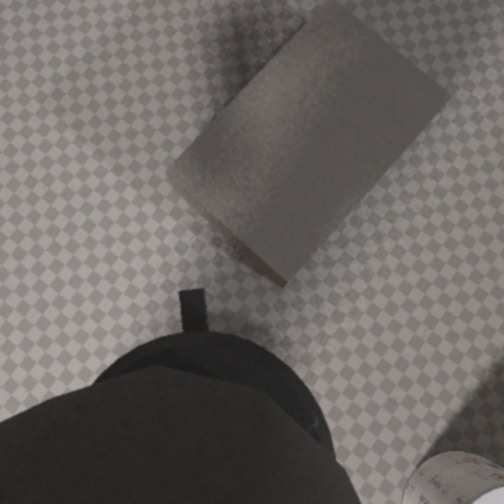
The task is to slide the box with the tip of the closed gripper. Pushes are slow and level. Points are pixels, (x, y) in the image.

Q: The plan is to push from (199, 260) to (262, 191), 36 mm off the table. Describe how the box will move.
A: It slides along with almost no turn.
